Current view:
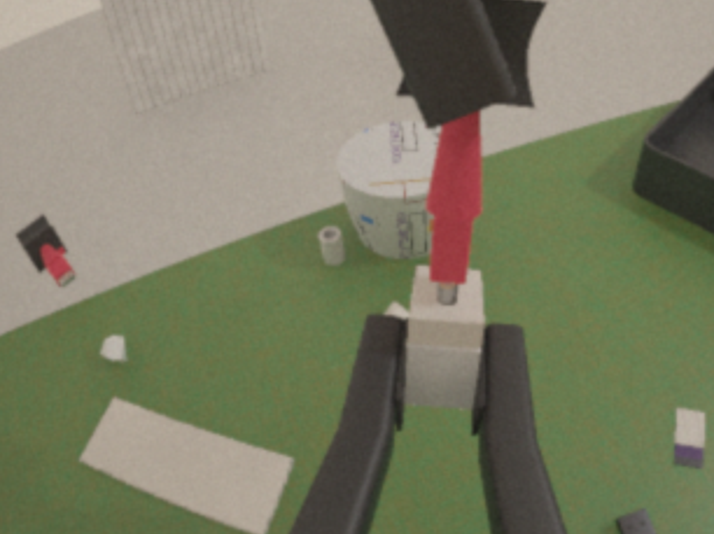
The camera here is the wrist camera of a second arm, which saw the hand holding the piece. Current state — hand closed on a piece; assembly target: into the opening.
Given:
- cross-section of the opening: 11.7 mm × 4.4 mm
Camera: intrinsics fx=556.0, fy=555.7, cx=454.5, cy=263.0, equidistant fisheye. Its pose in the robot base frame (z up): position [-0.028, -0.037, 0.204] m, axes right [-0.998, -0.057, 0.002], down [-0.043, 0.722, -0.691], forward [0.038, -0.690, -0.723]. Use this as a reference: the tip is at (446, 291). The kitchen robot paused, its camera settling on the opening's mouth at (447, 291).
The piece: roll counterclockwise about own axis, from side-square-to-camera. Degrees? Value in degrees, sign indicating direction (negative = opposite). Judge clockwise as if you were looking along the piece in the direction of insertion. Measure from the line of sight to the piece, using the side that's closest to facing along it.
+1.3
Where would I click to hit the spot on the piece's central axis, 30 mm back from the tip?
(458, 156)
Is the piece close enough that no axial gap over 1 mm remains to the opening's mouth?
yes
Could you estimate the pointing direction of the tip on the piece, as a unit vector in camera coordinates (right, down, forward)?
[-0.09, 0.88, 0.46]
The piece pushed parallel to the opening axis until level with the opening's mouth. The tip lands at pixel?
(446, 292)
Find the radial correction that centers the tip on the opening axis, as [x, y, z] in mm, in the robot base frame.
[-0.3, -0.3, -0.1]
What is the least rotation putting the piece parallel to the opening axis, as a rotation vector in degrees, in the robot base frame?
[0, 0, 0]
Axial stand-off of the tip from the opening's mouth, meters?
0.000 m
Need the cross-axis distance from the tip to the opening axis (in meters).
0.000 m
